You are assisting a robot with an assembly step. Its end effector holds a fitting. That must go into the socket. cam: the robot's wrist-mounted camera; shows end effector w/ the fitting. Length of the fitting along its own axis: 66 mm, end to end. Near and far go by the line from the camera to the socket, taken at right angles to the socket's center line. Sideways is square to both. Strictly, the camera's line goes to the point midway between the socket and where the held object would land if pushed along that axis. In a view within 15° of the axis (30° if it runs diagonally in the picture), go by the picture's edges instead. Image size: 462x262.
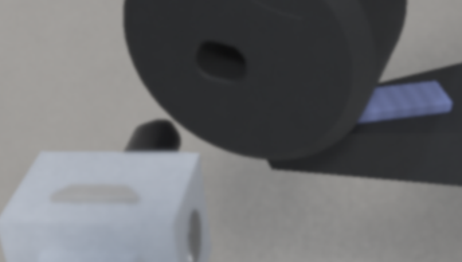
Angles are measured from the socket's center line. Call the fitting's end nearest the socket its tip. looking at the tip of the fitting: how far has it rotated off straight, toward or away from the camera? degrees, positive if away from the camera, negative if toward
+9°
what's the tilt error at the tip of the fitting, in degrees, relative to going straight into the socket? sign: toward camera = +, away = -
-9°
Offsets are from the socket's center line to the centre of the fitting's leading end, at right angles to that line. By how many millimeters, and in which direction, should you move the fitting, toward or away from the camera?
7.1 mm toward the camera
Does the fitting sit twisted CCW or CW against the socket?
It sits twisted 7° CCW.
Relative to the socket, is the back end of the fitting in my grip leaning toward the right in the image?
Yes
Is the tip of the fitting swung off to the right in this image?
No.
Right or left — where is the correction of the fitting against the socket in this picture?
Right
